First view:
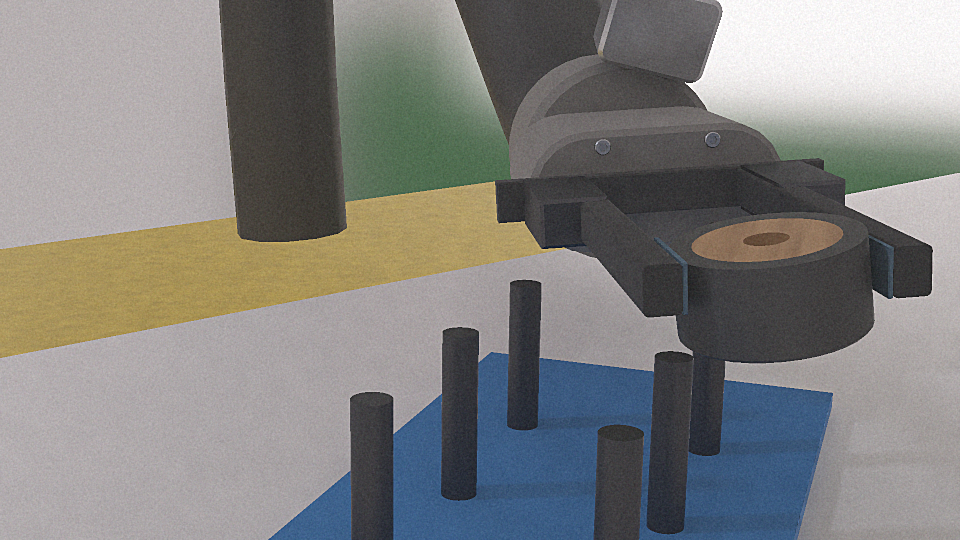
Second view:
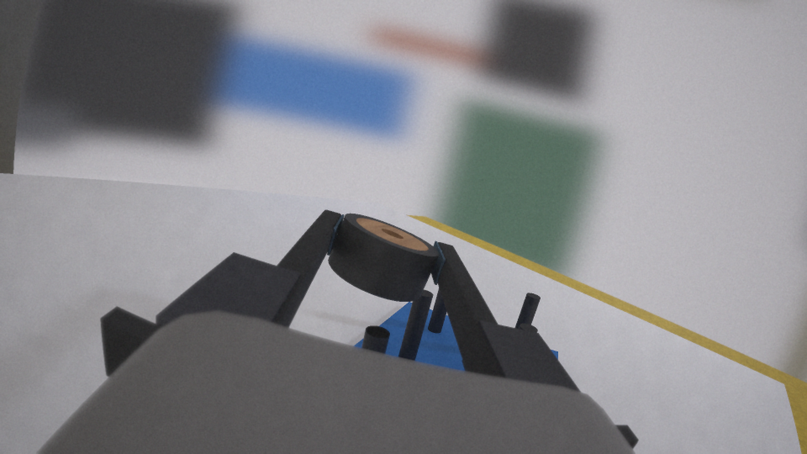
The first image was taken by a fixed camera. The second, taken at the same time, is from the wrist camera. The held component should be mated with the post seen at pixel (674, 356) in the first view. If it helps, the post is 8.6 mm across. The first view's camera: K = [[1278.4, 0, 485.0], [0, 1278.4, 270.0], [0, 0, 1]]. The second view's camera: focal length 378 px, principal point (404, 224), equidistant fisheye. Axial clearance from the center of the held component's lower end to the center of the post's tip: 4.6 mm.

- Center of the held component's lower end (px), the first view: (774, 328)
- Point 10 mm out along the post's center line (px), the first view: (676, 313)
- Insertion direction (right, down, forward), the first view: [-0.02, 0.97, 0.24]
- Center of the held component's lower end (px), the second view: (374, 277)
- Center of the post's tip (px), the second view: (424, 292)
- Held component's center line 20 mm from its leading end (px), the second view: (391, 236)
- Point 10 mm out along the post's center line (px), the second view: (429, 272)
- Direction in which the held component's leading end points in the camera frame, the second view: [-0.38, 0.91, 0.15]
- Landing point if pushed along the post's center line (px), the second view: (372, 287)
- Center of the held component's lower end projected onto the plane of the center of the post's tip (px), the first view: (773, 348)

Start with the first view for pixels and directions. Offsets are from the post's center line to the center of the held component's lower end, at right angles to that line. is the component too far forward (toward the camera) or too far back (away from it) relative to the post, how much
too far back, 12.2 mm

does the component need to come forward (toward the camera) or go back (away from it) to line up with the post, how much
forward, 12.2 mm

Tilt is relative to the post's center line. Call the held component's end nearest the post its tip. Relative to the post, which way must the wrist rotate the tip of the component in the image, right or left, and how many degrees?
Left, 9 degrees

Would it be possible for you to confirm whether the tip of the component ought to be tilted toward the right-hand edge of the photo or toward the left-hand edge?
It ought to be tilted toward the left-hand edge.

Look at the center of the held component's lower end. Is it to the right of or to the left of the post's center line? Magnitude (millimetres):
Right, 21.7 mm

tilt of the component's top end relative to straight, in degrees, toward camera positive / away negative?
+4°

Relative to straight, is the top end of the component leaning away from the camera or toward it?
It leans 4 degrees toward the camera.

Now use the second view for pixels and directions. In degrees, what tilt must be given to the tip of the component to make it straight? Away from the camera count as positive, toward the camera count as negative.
+3°

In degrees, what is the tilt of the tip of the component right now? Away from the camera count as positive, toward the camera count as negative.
-3°

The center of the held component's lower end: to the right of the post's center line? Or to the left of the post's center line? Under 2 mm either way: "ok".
Left
